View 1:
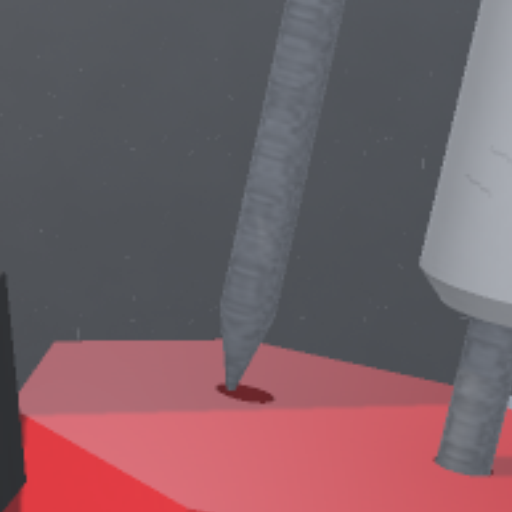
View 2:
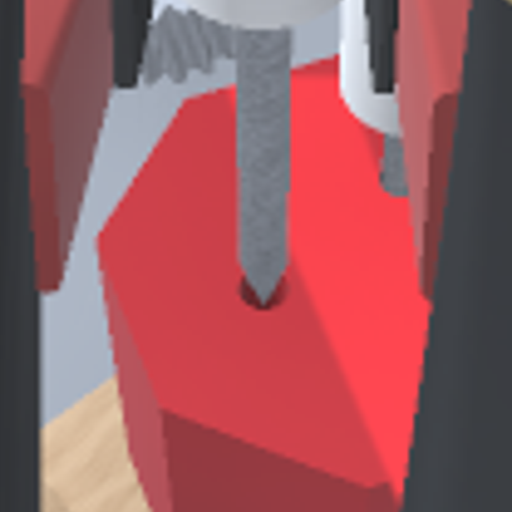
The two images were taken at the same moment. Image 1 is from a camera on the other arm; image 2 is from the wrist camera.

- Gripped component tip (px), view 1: x=230, y=389
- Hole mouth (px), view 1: x=245, y=393
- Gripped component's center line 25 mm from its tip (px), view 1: x=304, y=53
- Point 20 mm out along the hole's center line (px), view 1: x=303, y=127
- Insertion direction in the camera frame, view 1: [-0.24, 0.94, 0.22]
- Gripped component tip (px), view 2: x=263, y=299
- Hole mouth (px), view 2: x=264, y=288
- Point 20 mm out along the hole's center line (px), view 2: x=264, y=143
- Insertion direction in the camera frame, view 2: [0.02, 0.76, 0.64]
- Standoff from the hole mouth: 0.1 mm
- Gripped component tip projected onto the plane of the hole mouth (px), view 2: x=263, y=300
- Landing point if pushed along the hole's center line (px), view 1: x=230, y=391
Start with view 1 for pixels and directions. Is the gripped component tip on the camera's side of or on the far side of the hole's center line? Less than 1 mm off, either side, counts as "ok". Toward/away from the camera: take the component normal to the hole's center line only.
ok
